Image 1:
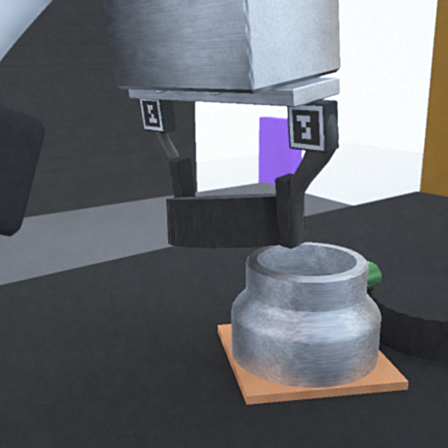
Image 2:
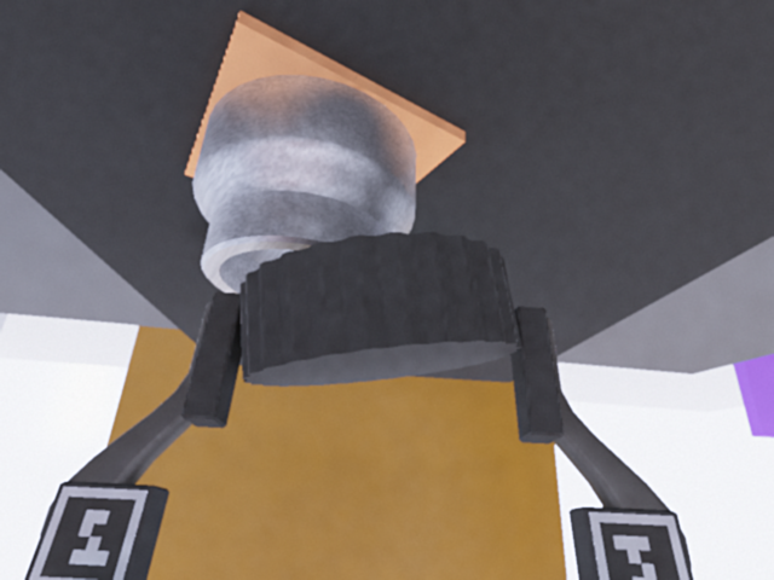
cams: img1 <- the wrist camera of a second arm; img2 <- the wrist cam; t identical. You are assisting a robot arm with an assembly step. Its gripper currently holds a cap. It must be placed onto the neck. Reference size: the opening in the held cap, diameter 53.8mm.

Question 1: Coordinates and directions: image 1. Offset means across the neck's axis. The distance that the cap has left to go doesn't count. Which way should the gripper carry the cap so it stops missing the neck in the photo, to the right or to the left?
It should carry it to the right.
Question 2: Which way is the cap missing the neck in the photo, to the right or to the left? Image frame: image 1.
It's missing it to the left.
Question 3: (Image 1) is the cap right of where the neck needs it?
no
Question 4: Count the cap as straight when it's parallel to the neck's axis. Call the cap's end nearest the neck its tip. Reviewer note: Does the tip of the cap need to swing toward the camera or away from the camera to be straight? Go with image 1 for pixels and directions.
The tip needs to swing 11.1° away from the camera.
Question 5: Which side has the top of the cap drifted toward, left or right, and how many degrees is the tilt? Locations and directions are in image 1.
Left, 2.2°
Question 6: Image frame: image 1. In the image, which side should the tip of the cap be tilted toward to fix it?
Left
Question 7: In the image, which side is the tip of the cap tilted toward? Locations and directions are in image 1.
Right
